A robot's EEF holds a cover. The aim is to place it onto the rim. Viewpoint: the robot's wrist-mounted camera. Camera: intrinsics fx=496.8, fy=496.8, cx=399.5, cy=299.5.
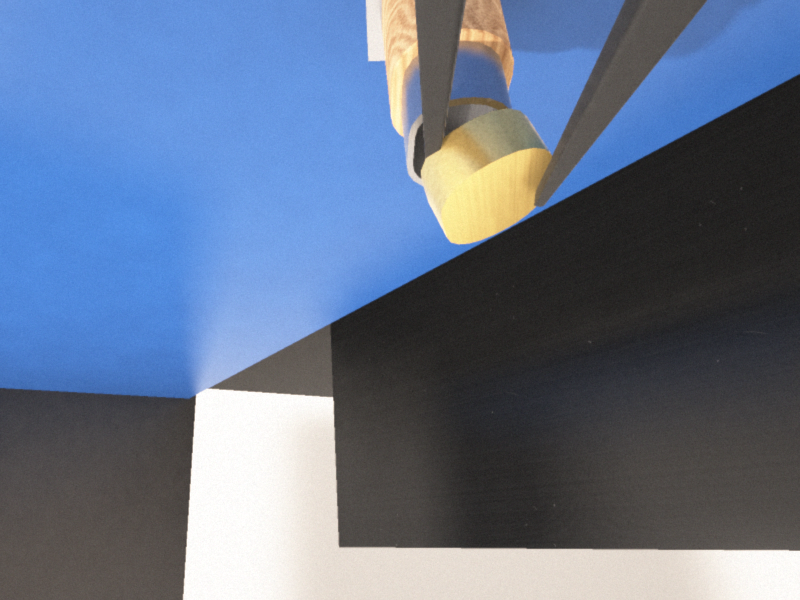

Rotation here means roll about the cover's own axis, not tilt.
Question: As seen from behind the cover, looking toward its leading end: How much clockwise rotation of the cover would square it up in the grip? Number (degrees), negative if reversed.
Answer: 14
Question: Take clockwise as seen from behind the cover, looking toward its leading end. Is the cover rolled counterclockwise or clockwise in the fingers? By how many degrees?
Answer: 14° counterclockwise
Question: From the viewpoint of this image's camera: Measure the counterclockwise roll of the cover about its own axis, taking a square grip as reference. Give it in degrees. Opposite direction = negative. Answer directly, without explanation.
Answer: 14
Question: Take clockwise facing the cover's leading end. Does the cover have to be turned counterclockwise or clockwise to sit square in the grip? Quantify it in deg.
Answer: 14° counterclockwise
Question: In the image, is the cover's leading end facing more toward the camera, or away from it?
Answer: Away
